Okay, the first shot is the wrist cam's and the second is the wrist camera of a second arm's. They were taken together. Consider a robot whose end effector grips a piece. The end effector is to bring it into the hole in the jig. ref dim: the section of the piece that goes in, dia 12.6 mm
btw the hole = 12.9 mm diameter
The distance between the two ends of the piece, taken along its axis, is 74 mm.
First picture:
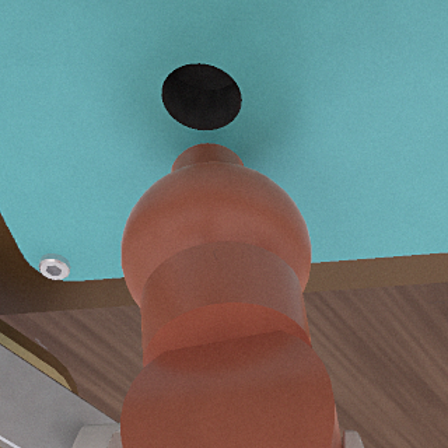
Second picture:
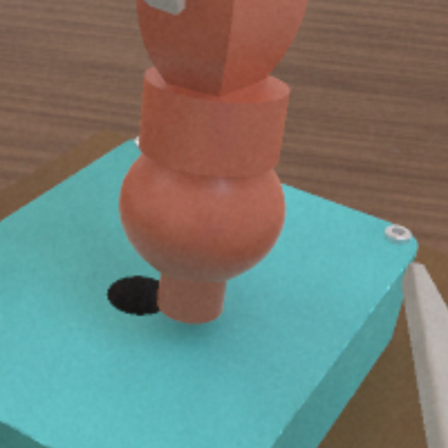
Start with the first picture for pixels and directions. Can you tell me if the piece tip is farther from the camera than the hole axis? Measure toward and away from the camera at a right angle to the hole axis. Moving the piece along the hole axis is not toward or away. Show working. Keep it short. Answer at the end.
The first picture: tip at (208, 173), hole at (201, 98)
The second picture: tip at (190, 307), hole at (139, 295)
Let g be the gap along the axis, d the offset away from the first picture's camera, and s the offset to the right in the first picture
s ≈ 2.1 mm
In the first picture it looks 11.7 mm out along the axis: 0.62 g + 0.78 d - 0.01 s = 11.7
In the second picture it looks -1.8 mm out along the axis: 0.79 g - 0.45 d + 0.41 s = -1.8
Solving: g = 3.6 mm, d = 12.2 mm
Final answer: Yes
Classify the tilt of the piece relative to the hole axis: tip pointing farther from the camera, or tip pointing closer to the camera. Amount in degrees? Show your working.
Tip at (208, 173)
50 mm back along its center line: (232, 399)
If it were straight, that would be at (186, 418)
The difference has a component of 19.8 px closer to the camera
At about 4.0 px/mm, that's 19.8 / 4.0 = 5.0 mm
Its tail end leans asin(5.0 / 50) = 6° that way, so its tip points farther from the camera
Final answer: Farther, 6°
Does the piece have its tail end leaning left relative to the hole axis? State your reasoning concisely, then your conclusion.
Tip at (208, 173)
50 mm back along its center line: (232, 399)
If it were straight, that would be at (186, 418)
The difference has a component of 43.4 px right
At about 7.13 px/mm, that's 43.4 / 7.13 = 6.1 mm
Its tail end leans asin(6.1 / 50) = 7° that way, so its tip points left
Final answer: No
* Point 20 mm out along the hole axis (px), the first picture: (193, 186)
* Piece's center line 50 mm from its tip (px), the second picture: (221, 40)
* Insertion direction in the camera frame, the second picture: [-0.07, 0.79, 0.60]
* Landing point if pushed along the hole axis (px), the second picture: (188, 322)
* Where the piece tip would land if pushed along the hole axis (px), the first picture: (209, 158)
